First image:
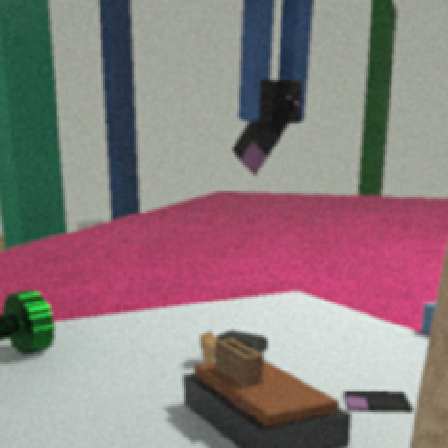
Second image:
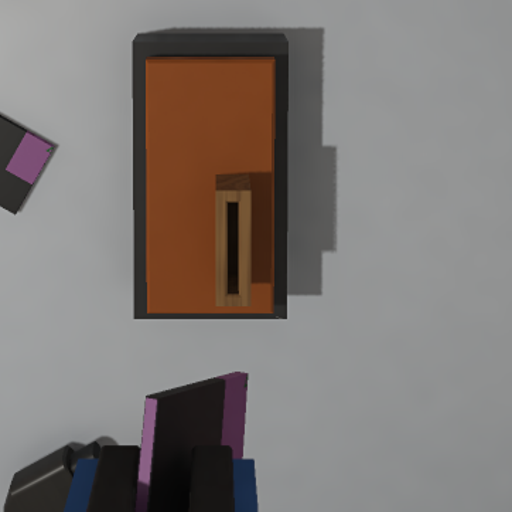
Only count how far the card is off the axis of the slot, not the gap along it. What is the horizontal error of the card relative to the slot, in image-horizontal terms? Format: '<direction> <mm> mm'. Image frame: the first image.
right 0.9 mm
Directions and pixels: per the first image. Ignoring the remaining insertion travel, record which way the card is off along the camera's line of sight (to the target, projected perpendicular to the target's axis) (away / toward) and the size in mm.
Away, 0.9 mm
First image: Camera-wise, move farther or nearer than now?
Nearer
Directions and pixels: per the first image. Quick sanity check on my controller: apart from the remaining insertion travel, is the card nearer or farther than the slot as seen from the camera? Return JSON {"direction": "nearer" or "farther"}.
{"direction": "farther"}
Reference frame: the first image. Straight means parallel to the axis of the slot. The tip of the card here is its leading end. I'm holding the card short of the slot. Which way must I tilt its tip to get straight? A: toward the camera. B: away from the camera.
A
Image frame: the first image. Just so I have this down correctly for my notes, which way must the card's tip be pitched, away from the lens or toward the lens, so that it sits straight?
Toward
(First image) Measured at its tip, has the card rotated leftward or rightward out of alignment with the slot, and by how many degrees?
Leftward, 33°
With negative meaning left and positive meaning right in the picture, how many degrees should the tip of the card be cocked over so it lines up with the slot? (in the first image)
33°
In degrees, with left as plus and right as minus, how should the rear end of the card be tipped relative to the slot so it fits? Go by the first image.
+33°
